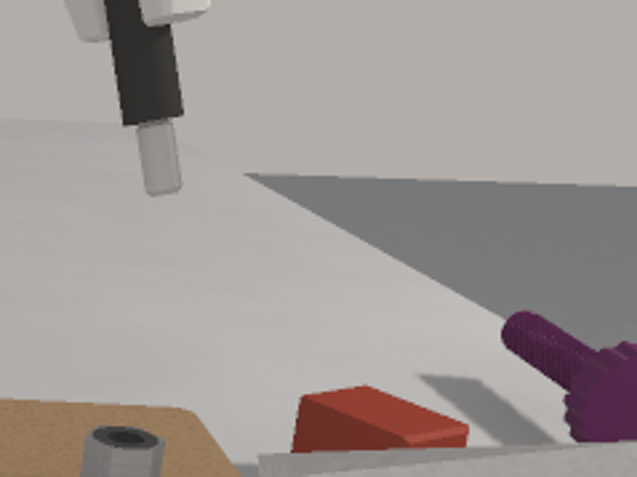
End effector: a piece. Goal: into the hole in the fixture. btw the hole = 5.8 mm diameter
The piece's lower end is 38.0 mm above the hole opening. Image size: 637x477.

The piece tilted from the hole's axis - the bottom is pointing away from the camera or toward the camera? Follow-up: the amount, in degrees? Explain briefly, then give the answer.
If it were straight, the piece would be seen about 79° from end-on
It's seen about 89° from end-on
Its tail end leans 89 - 79 = 10° away from the camera, so its bottom points toward the camera
Final answer: Toward, 10 degrees
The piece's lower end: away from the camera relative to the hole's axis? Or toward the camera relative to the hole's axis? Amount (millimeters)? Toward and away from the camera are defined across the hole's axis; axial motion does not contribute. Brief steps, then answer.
Bottom at (164, 194), hole at (125, 437)
Gap along the axis ≈ 38.0 mm
Pushed straight in, it lands at (131, 434)
Its miss has a component of 3.8 px away from the camera
Scale that way ≈ 2.05 px/mm
Offset = 3.8 / 2.05 = 1.9 mm
Final answer: Away, 1.9 mm
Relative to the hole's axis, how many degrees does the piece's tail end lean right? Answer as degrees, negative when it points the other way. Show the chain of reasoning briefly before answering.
Bottom at (164, 194)
20 mm back along its center line: (144, 59)
If it were straight, that would be at (183, 58)
The difference has a component of 39.0 px left
At about 6.93 px/mm, that's 39.0 / 6.93 = 5.6 mm
Its tail end leans asin(5.6 / 20) = 16° that way, so its bottom points right
Final answer: -16
